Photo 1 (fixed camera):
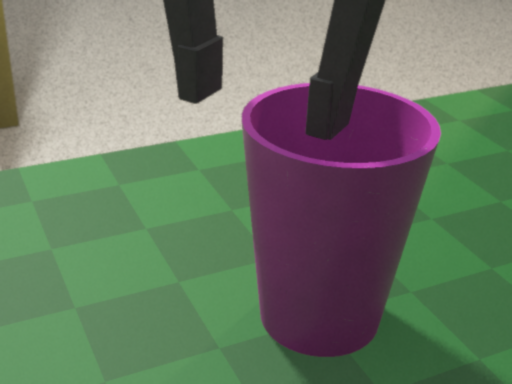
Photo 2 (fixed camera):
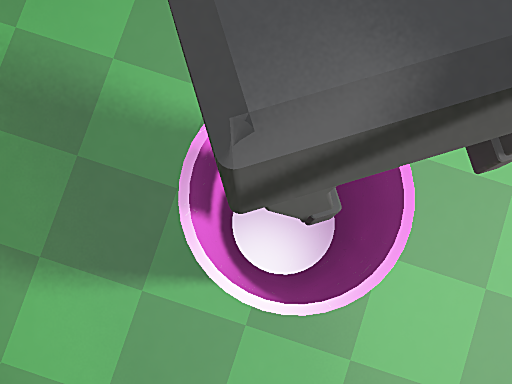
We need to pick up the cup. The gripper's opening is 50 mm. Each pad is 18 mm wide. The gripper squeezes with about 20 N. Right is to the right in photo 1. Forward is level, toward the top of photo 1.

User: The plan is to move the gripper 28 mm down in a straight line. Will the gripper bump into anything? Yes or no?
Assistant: No
